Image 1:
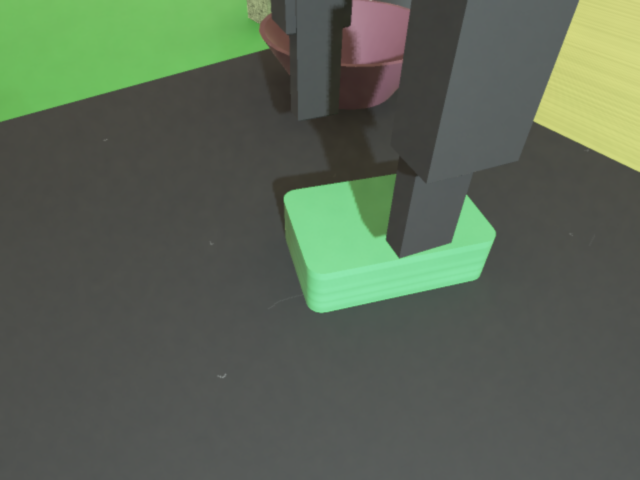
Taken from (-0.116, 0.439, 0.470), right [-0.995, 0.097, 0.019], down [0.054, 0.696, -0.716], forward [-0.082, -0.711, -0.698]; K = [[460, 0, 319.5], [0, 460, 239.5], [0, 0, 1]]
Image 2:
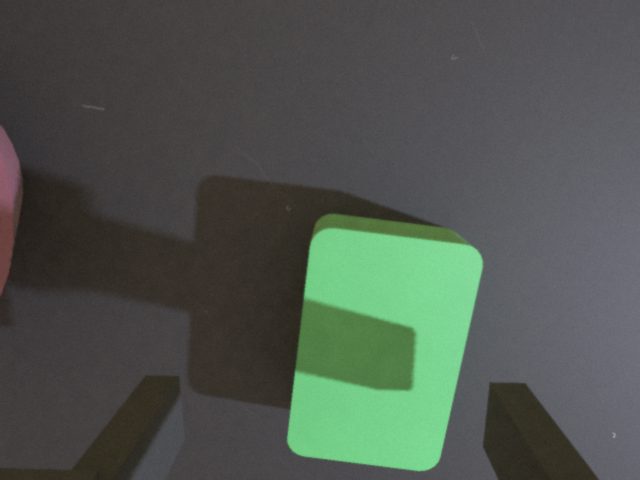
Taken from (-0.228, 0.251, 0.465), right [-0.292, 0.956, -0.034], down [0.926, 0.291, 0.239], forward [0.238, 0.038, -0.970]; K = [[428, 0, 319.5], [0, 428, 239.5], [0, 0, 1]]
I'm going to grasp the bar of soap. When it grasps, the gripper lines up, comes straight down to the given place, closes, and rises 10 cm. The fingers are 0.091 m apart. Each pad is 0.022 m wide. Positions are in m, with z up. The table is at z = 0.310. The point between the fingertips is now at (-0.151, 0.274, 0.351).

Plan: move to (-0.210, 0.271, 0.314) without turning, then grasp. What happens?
A finger catches its edge, and pushes it aside.

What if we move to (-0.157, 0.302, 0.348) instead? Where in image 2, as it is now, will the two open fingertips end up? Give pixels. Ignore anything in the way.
(275, 405) and (573, 411)

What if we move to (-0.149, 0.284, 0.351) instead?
(213, 417) and (513, 424)
